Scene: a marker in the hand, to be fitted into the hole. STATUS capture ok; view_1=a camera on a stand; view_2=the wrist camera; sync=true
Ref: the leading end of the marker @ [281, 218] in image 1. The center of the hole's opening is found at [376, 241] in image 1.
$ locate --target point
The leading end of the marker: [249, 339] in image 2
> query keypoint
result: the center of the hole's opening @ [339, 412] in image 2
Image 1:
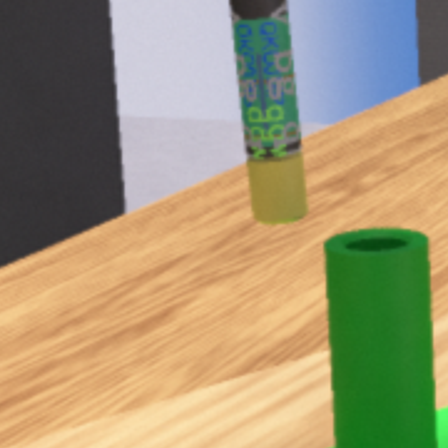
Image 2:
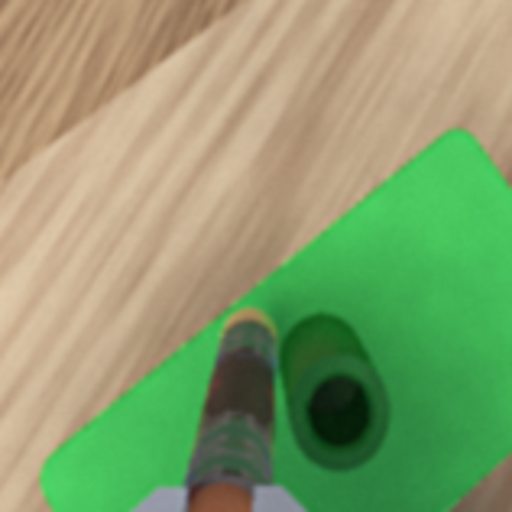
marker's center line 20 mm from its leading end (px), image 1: [271, 122]
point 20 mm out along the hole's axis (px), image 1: [371, 141]
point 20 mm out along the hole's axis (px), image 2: [349, 438]
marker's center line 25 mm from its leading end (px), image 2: [245, 364]
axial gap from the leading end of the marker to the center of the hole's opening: 2 mm
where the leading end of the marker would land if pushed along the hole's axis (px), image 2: [248, 337]
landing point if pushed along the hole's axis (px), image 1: [281, 229]
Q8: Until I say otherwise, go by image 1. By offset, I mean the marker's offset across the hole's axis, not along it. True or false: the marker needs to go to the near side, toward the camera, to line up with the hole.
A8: True
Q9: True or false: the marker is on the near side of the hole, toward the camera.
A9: False
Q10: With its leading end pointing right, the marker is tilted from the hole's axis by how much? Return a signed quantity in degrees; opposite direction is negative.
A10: 3
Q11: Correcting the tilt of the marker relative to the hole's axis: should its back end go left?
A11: no
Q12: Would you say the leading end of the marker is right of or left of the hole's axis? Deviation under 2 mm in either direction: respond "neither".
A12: left
